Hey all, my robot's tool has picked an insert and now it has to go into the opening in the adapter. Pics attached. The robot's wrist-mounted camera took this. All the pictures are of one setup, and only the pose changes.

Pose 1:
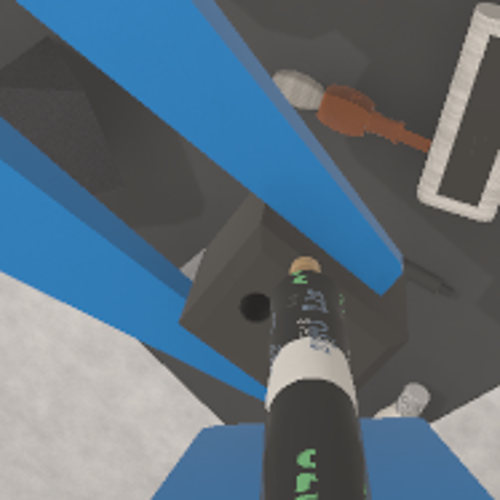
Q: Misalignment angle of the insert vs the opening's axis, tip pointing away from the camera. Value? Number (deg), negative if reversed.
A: 5

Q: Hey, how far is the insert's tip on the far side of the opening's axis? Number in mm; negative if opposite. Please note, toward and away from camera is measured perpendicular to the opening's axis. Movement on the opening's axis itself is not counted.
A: -9.1
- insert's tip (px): (305, 270)
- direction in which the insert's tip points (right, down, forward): [0.01, -0.49, 0.87]
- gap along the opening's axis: 3.8 mm

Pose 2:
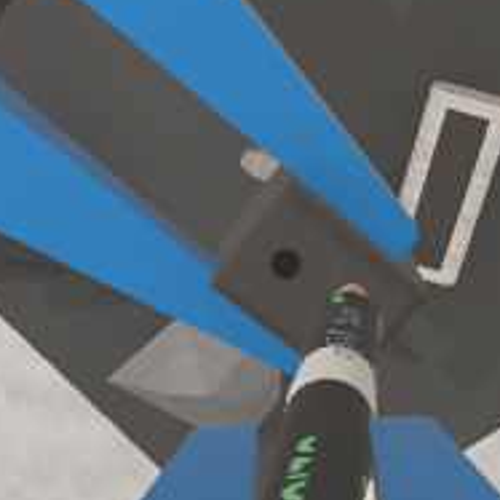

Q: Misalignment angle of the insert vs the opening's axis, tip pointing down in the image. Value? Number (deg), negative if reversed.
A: 2

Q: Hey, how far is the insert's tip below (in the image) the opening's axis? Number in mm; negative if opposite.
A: 0.5
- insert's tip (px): (351, 297)
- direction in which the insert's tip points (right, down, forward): [0.11, -0.41, 0.90]

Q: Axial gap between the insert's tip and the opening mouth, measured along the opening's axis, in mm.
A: Unclear when looking along the axis: about 14 to 32 mm. A look from the side would help.

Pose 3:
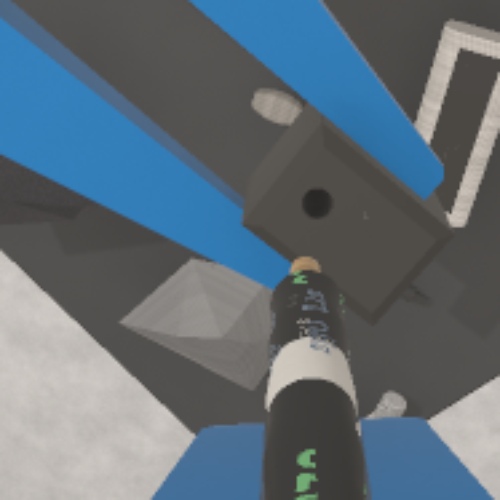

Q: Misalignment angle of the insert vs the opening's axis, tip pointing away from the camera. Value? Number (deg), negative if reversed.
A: 0

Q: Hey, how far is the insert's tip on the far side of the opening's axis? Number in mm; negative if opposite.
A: 2.8
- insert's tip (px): (305, 270)
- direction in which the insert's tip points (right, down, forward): [0.01, -0.49, 0.87]

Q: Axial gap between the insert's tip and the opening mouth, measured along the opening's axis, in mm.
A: Unclear when looking along the axis: about 23 to 42 mm. A look from the side would help.

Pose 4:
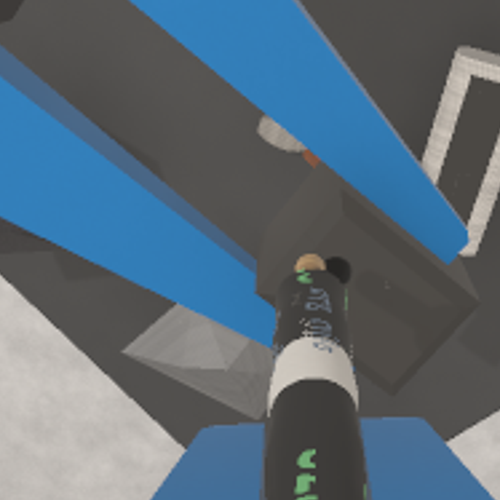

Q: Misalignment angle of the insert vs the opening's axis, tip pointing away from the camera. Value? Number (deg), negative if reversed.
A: 0

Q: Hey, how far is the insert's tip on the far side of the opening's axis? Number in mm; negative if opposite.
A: -4.7
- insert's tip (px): (310, 268)
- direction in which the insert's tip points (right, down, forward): [0.02, -0.49, 0.87]
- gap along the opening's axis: 10.8 mm

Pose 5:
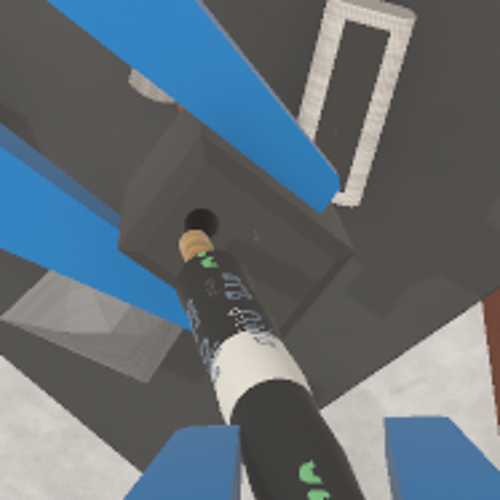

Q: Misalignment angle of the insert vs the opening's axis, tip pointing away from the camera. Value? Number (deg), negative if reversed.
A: -3

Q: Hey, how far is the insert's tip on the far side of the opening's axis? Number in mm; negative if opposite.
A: 0.2
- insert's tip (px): (194, 243)
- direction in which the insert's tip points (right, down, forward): [-0.23, -0.55, 0.80]
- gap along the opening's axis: 7.2 mm

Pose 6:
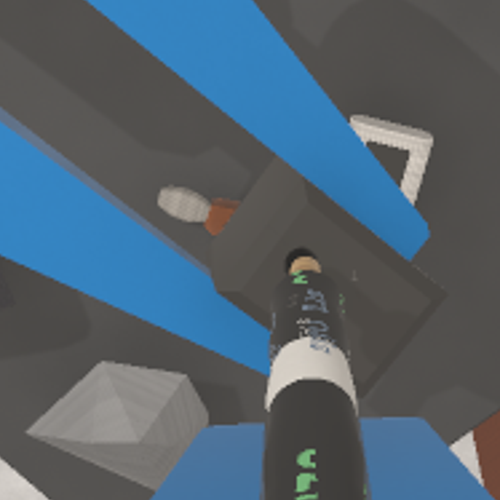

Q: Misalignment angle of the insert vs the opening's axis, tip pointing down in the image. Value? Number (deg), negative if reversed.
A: -6

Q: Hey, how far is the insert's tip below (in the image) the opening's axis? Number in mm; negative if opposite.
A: -0.1
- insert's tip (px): (305, 270)
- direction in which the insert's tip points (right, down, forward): [0.01, -0.49, 0.87]

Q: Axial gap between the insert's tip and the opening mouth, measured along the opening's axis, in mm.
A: Unclear when looking along the axis: about 2 to 19 mm. A look from the side would help.

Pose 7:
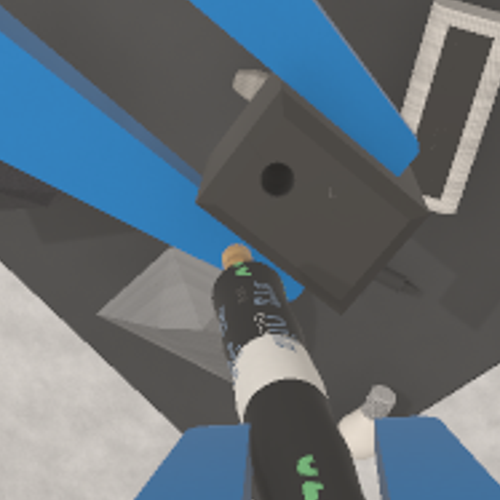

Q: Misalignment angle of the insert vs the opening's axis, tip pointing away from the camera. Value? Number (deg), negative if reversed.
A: -1

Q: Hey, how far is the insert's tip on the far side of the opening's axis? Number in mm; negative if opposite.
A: 8.7
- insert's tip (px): (236, 257)
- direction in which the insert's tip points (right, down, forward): [-0.14, -0.52, 0.84]

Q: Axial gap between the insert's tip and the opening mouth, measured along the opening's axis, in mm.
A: Unclear when looking along the axis: about 10 to 27 mm. A look from the side would help.

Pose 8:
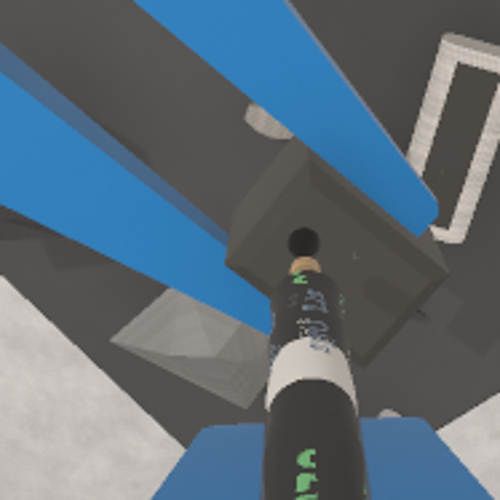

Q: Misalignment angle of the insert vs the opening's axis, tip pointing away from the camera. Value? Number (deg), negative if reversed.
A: 0

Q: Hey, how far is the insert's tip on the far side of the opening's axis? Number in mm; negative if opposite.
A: 0.0
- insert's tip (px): (305, 270)
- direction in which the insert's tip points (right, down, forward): [0.01, -0.49, 0.87]
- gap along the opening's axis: 13.2 mm
